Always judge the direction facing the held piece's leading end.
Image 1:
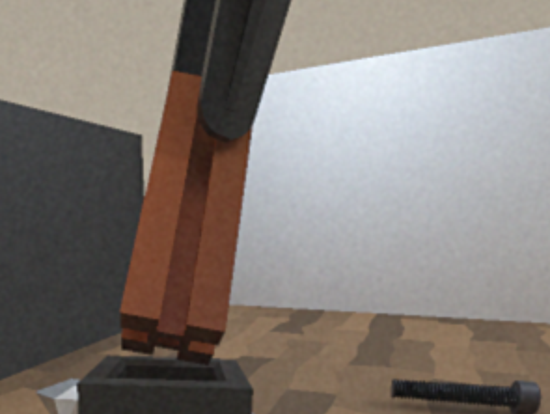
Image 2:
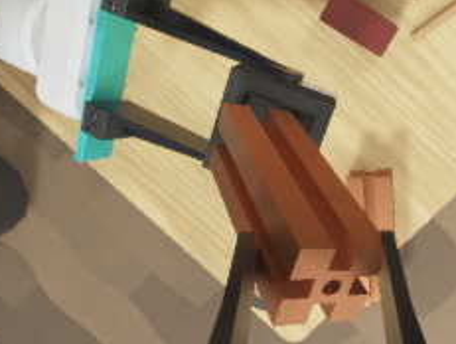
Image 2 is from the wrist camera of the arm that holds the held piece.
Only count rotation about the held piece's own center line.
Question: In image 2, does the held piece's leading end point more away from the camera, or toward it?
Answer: Away

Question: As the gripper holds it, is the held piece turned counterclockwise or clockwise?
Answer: Counterclockwise
